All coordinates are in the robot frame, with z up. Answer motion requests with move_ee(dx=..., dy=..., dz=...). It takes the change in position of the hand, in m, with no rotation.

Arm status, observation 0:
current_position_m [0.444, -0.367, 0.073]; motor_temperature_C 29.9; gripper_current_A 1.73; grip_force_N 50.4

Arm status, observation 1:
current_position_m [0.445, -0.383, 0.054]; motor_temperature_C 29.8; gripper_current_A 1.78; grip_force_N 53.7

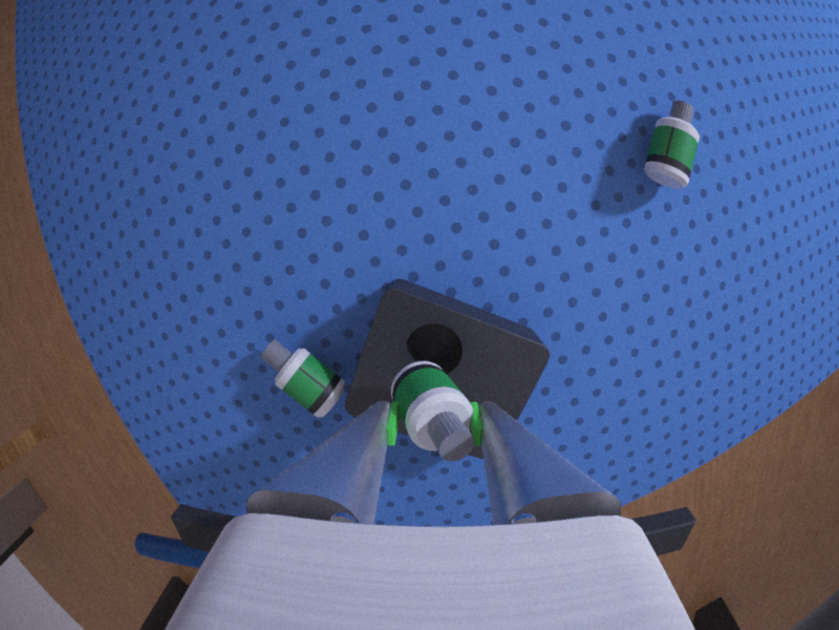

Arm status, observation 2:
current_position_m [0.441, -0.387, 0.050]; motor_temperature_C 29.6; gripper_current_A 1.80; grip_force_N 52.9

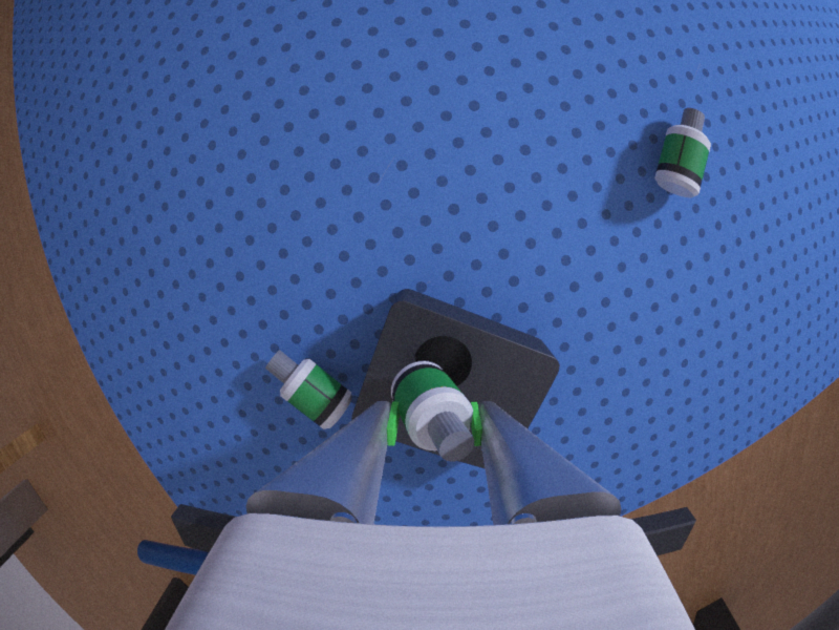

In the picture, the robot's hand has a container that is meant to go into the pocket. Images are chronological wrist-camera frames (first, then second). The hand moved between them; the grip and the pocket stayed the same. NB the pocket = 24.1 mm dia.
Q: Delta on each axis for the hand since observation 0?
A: [-0.003, -0.020, -0.023]
